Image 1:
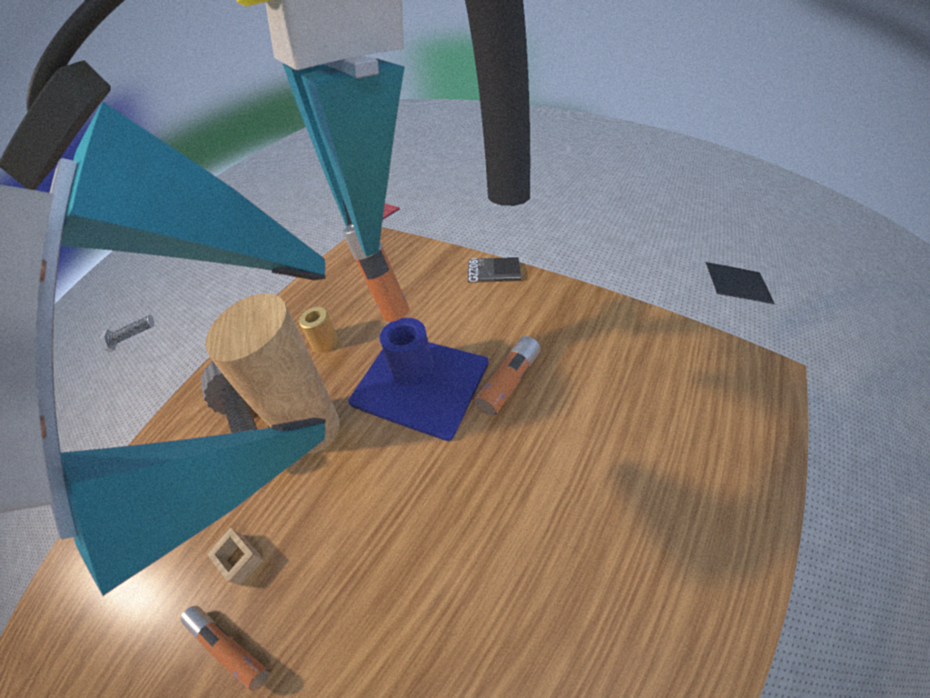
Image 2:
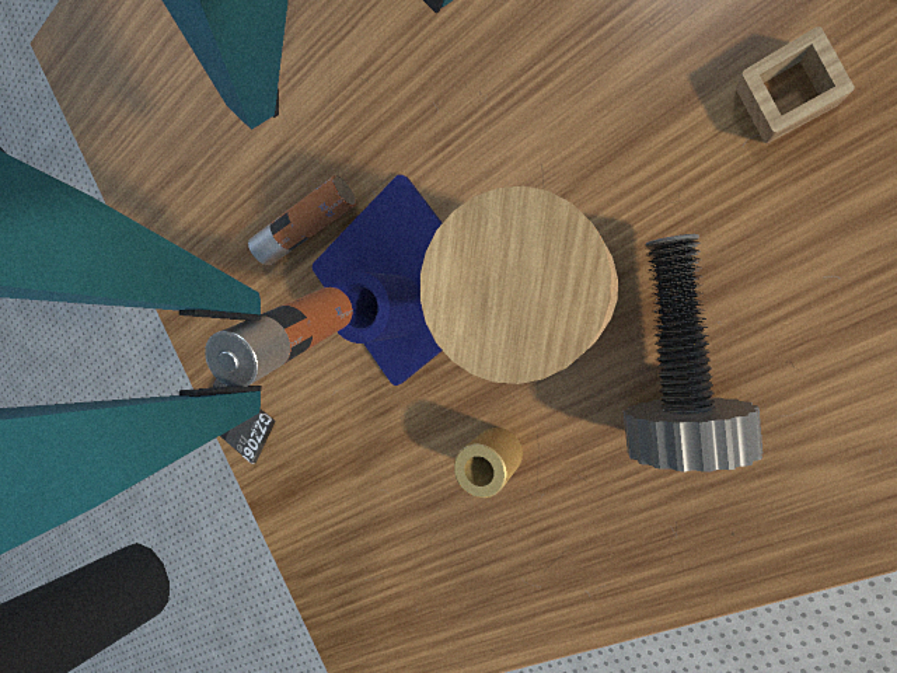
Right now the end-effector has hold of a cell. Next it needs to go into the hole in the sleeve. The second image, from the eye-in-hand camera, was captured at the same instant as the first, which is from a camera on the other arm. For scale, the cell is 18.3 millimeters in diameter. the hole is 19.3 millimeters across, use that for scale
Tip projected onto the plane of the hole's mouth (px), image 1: [402, 334]
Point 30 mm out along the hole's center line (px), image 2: [317, 309]
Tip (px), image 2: [332, 308]
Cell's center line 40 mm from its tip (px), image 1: [372, 261]
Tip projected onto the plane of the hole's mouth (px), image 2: [358, 307]
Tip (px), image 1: [396, 313]
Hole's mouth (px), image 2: [357, 307]
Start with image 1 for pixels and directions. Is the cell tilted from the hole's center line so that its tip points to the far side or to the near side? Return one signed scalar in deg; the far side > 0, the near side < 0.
-11.4
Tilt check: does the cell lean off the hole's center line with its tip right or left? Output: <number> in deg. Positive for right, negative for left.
+8.6
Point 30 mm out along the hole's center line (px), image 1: [393, 301]
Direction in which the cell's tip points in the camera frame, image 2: [0.27, -0.32, 0.91]
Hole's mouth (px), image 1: [402, 333]
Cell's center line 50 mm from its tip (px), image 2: [260, 345]
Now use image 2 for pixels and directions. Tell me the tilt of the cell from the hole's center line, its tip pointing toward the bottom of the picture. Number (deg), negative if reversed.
-13.0
